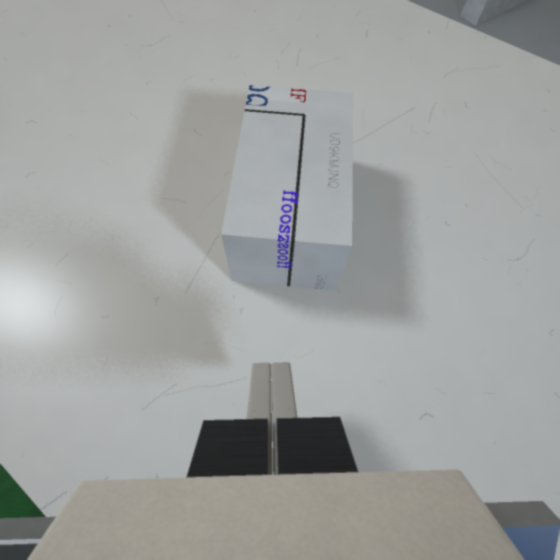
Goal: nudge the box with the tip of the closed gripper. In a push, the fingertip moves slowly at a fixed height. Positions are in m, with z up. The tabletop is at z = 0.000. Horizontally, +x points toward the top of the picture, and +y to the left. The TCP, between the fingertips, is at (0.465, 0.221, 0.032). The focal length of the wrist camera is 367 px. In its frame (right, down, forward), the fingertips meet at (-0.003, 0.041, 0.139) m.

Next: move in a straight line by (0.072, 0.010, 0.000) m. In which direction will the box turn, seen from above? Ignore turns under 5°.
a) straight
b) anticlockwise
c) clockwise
c
